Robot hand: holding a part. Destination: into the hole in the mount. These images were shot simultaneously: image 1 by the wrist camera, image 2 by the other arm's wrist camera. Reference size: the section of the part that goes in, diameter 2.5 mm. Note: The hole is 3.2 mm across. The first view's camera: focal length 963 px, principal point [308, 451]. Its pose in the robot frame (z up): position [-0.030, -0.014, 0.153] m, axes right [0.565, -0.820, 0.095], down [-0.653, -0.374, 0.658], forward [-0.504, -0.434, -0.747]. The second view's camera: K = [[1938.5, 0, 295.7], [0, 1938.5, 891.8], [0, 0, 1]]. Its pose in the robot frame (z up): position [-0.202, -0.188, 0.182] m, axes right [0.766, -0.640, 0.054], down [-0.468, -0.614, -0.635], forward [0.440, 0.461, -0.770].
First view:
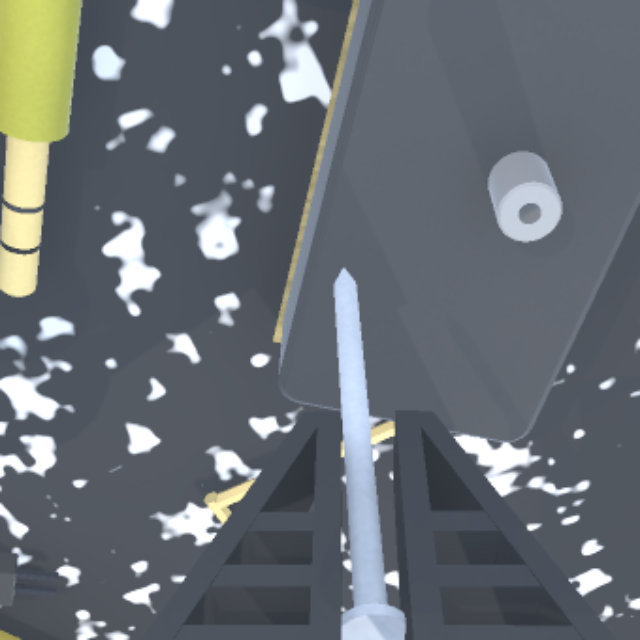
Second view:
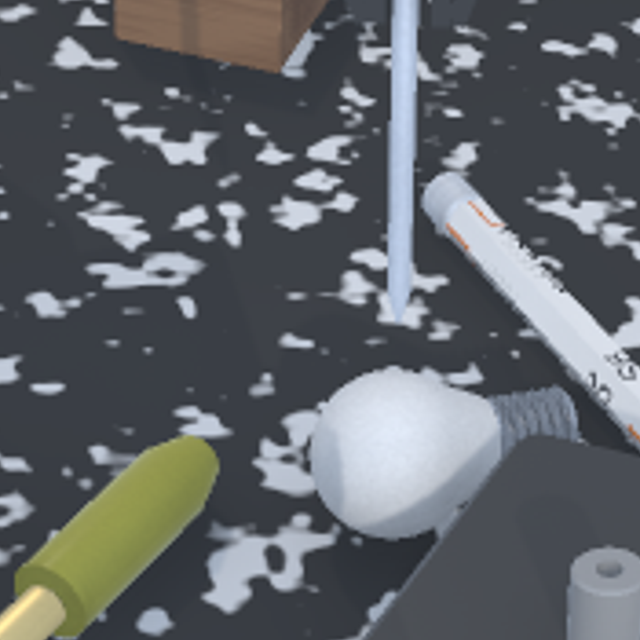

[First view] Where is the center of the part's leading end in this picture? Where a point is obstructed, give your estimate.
[343, 269]

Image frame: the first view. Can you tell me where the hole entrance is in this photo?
[529, 213]

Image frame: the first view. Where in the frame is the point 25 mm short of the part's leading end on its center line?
[354, 399]

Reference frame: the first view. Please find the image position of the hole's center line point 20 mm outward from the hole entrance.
[554, 287]

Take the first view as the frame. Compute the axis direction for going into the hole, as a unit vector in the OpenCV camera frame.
[0.03, -0.64, 0.77]

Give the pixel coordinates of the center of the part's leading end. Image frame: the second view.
[398, 323]

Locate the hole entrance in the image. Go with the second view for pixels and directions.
[609, 569]

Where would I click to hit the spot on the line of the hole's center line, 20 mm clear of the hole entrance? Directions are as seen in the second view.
[621, 421]

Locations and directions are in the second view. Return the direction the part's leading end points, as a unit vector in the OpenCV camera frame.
[0.02, 0.67, 0.74]

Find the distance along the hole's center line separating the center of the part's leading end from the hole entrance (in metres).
0.0259

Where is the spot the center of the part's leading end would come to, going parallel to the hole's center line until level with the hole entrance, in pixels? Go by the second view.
[401, 515]

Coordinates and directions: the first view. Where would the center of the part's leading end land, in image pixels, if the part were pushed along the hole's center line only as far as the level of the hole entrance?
[343, 175]

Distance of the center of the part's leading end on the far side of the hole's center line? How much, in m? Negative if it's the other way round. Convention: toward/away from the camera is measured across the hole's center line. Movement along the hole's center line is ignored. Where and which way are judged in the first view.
-0.0115

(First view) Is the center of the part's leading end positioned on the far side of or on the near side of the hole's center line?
Near side

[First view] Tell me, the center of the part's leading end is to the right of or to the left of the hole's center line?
Left
